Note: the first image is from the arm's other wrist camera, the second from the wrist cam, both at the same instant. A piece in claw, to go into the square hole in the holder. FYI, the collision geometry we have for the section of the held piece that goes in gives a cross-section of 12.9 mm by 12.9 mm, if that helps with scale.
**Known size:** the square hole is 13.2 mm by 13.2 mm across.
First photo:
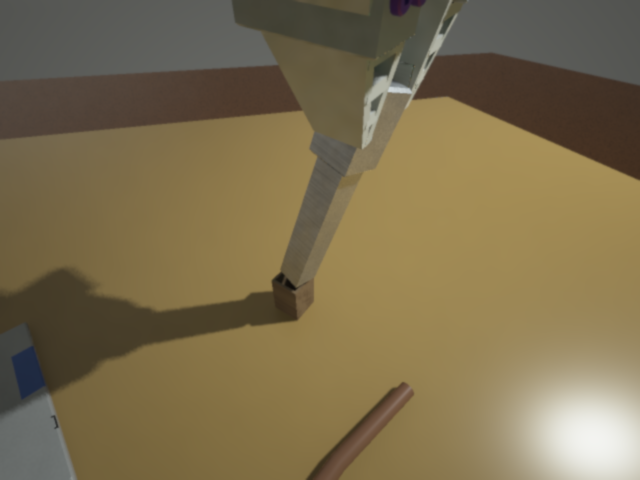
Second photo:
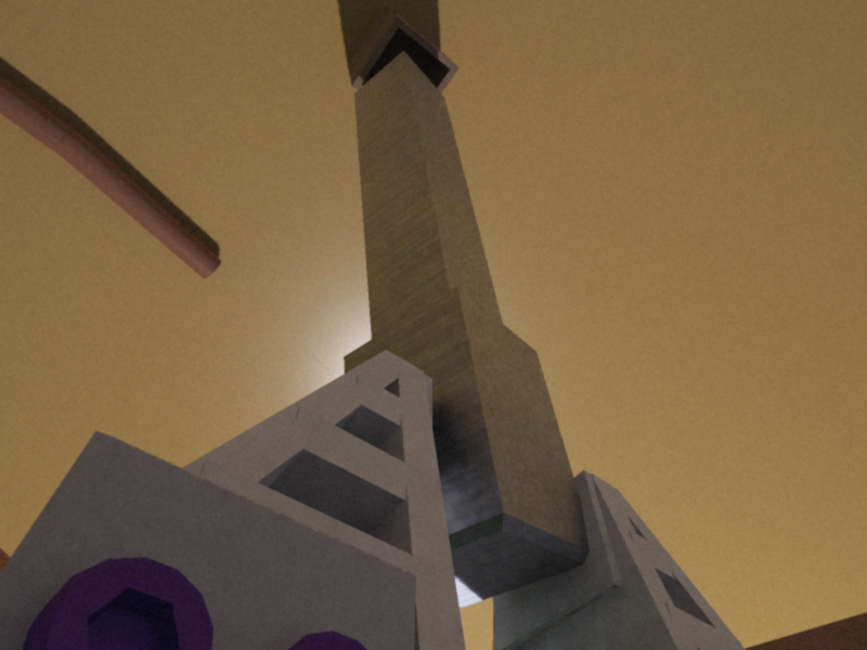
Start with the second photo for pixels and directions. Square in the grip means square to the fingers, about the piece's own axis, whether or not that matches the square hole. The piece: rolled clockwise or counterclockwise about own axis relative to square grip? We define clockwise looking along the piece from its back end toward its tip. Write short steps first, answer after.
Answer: Across its tip, its midline runs from (378, 111) to (422, 75)
Square in the fingers, that would run from (383, 116) to (416, 70)
So it's rolled about 14° clockwise
Answer: Clockwise

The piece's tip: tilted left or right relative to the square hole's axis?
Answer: Right

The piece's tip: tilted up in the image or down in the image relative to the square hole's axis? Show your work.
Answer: Tip at (399, 94)
50 mm back along its center line: (428, 268)
If it were straight, that would be at (442, 175)
The difference has a component of 97.7 px down in the image
At about 6.69 px/mm, that's 97.7 / 6.69 = 14.6 mm
Its back end leans asin(14.6 / 50) = 17° that way, so its tip points up in the image
Answer: Up

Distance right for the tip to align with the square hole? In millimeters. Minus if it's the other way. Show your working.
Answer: Tip at (399, 94), square hole at (405, 76)
Gap along the axis ≈ 4.2 mm
Pushed straight in, it lands at (397, 89)
Its miss has a component of 8.7 px left
Scale that way ≈ 4.83 px/mm
Offset = 8.7 / 4.83 = 1.8 mm
Answer: +1.8

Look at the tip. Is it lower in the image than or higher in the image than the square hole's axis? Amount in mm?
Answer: Lower, 2.4 mm

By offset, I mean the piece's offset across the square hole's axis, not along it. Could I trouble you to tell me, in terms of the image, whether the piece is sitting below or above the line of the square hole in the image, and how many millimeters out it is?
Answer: Below, 2.4 mm

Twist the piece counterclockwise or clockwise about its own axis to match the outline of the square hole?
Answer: Counterclockwise

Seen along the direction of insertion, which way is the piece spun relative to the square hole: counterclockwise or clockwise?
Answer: It's spun clockwise.

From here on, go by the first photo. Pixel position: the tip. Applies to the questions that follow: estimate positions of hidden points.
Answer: (297, 274)

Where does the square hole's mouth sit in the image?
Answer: (292, 277)

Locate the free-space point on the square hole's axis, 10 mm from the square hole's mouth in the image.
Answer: (291, 264)

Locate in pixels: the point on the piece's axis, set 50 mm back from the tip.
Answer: (328, 194)

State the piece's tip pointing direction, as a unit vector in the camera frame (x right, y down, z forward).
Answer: [-0.30, 0.71, 0.64]

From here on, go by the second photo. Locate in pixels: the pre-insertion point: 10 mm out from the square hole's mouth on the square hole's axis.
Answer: (412, 86)

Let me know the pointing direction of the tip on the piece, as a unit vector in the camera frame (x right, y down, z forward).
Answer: [-0.12, -0.76, 0.64]

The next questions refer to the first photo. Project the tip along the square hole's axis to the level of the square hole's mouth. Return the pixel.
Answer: (297, 279)

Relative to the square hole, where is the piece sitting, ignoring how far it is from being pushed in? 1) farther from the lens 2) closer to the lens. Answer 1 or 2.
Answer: 2

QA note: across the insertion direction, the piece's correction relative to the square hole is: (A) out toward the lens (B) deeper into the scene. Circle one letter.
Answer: B

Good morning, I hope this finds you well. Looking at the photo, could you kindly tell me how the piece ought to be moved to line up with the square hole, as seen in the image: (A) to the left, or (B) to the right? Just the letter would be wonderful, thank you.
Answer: A

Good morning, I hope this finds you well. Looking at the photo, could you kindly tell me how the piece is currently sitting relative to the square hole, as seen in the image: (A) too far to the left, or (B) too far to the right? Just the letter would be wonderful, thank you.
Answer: B
